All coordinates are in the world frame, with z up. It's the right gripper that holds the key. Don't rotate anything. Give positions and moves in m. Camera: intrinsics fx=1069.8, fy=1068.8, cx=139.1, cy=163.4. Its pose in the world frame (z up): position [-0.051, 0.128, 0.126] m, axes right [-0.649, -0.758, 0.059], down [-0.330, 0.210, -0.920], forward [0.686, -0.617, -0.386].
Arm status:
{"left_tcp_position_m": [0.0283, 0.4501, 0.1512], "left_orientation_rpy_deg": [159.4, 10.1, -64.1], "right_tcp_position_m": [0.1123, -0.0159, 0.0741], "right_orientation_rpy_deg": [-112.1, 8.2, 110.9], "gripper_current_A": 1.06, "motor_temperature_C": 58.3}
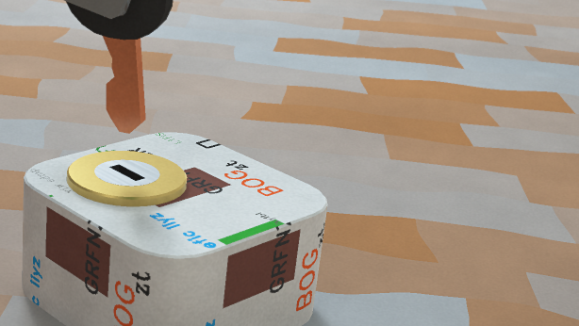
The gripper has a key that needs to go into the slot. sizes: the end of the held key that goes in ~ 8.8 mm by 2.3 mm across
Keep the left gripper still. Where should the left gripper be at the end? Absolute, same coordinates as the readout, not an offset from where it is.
[0.0283, 0.4501, 0.1512]

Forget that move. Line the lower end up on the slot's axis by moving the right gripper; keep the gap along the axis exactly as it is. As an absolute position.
[0.1114, -0.0159, 0.0741]
